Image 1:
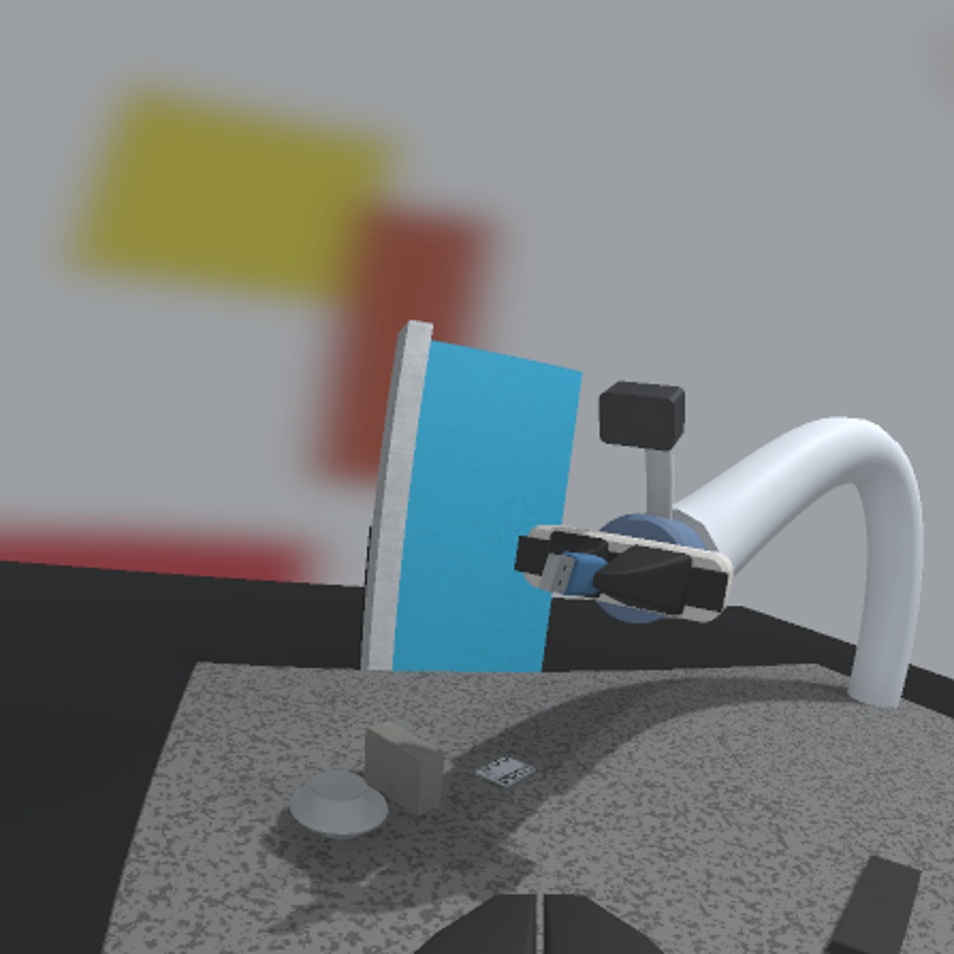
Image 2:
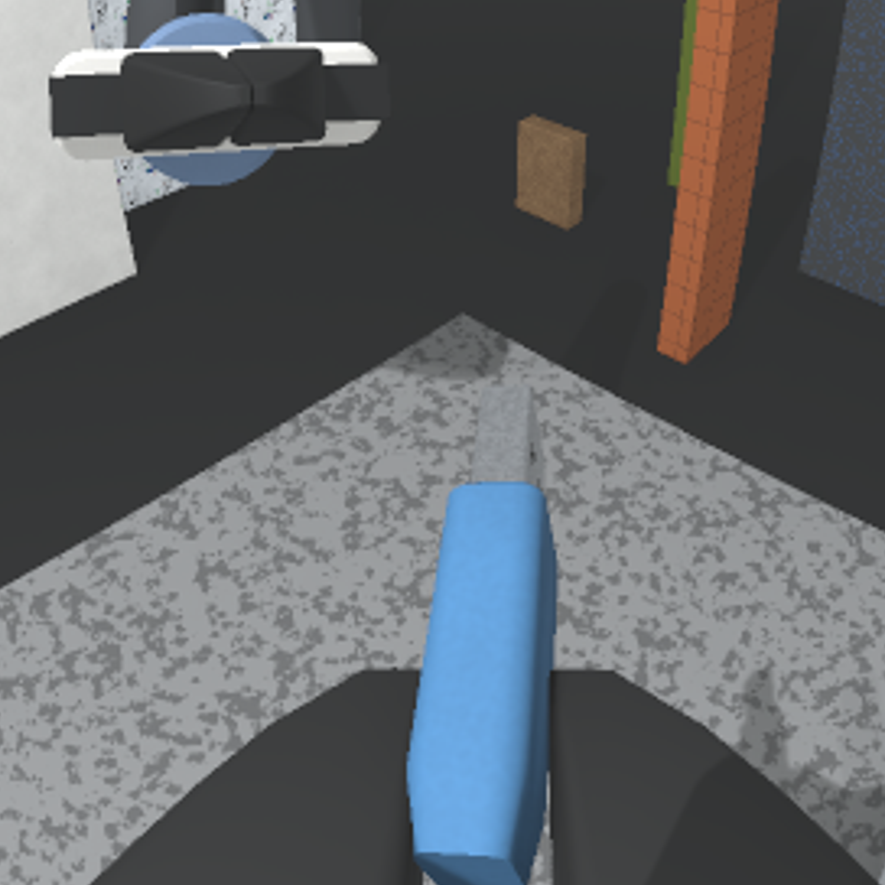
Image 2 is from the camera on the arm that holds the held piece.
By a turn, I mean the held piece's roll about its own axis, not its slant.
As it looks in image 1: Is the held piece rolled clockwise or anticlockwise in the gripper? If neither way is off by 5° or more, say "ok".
clockwise
